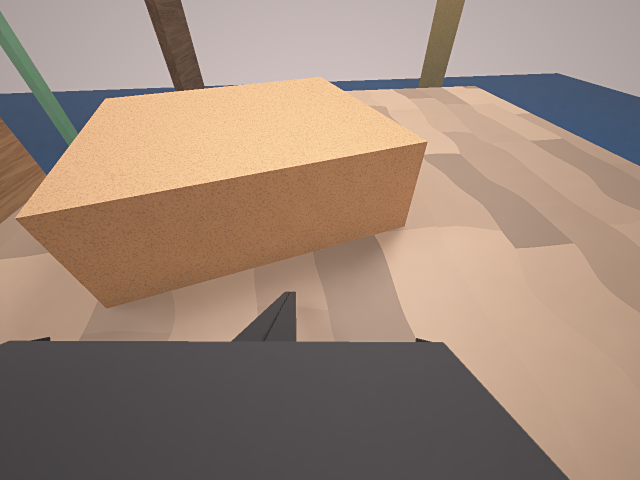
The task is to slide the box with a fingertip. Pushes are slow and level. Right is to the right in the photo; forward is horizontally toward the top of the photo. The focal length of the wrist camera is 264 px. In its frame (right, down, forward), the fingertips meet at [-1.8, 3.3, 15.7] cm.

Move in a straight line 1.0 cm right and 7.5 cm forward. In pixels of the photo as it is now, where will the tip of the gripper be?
[310, 217]

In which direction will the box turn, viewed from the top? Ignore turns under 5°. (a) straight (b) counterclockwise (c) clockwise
b

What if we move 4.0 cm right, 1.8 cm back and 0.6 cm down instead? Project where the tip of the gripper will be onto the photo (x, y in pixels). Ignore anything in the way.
[360, 328]
